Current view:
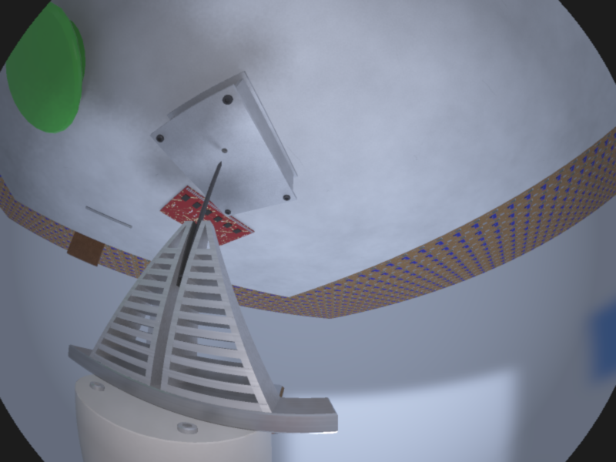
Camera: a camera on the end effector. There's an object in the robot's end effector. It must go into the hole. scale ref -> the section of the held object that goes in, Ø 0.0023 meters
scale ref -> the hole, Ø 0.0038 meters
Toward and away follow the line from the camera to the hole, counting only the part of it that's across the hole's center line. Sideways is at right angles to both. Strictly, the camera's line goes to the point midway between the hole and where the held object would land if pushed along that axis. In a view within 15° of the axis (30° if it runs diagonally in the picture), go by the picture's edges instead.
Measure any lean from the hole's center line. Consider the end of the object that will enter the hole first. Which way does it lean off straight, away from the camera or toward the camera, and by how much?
Away from the camera, 4°
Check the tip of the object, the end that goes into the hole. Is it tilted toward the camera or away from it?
Away from it
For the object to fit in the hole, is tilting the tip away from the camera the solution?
No
